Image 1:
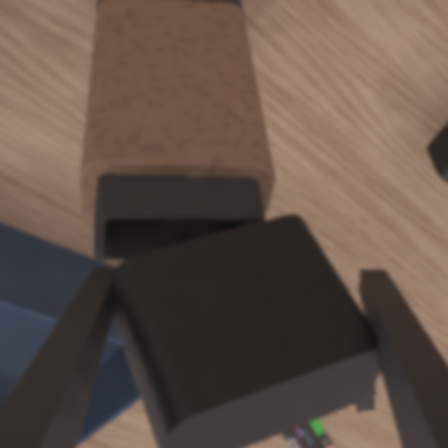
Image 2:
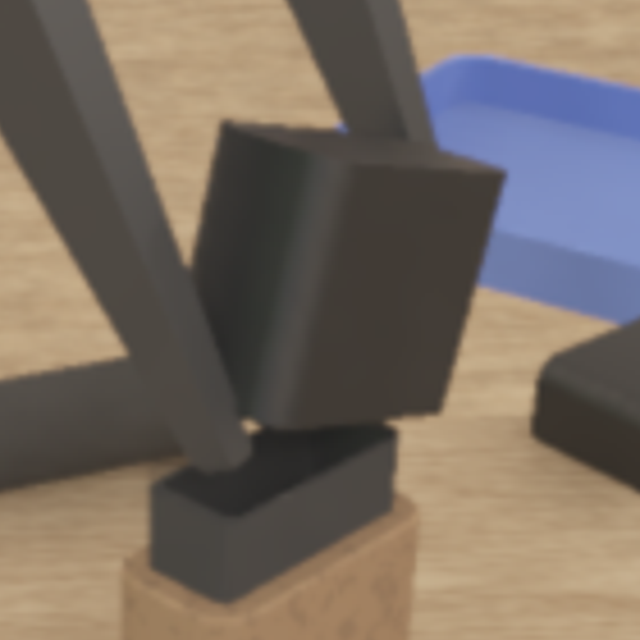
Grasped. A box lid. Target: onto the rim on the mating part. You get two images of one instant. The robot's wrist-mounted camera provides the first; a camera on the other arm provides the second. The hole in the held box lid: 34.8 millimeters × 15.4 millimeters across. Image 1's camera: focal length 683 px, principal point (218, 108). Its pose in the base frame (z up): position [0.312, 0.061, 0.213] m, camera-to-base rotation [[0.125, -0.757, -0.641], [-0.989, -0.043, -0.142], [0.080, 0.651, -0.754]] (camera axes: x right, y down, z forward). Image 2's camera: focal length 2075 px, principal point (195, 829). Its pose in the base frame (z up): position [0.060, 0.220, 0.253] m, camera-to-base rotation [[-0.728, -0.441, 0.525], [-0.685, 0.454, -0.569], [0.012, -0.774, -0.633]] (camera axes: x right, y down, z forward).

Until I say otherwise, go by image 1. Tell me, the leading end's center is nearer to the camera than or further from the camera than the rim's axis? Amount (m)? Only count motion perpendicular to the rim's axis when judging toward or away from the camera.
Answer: further, 0.0007 m
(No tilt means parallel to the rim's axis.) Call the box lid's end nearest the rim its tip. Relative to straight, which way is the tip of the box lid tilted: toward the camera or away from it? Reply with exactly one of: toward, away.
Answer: toward
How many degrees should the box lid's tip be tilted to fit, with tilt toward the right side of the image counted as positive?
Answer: 18°
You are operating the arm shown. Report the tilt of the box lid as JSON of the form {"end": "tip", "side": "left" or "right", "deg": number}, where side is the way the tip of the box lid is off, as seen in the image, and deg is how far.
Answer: {"end": "tip", "side": "left", "deg": 18}
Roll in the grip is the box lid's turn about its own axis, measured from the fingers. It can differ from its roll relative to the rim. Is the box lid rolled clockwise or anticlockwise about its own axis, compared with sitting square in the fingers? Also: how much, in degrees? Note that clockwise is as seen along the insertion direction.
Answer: clockwise, 7 degrees
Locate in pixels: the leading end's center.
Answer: (209, 265)
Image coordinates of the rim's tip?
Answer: (179, 239)
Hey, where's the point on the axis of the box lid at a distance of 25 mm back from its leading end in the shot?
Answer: (266, 383)
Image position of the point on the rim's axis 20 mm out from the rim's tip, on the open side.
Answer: (183, 331)
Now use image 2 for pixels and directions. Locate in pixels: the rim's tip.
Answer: (277, 458)
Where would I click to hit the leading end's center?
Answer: (308, 398)
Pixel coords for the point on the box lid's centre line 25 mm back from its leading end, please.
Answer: (358, 190)
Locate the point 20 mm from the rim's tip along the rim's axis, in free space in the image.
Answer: (283, 305)
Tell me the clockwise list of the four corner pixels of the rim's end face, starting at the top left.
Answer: (141, 487), (322, 394), (406, 431), (226, 530)
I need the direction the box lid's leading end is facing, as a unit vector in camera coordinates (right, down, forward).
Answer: [-0.21, 0.88, 0.42]
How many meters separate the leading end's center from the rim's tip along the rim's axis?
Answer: 0.0061 m
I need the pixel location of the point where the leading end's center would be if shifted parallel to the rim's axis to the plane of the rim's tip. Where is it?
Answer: (305, 442)
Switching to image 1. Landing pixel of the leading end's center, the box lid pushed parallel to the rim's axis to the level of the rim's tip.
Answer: (207, 239)
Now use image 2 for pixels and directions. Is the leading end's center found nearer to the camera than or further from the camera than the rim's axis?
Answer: further
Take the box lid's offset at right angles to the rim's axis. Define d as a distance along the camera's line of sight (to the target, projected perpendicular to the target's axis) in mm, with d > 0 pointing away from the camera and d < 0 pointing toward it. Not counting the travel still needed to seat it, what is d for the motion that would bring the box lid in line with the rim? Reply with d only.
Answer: -4.3
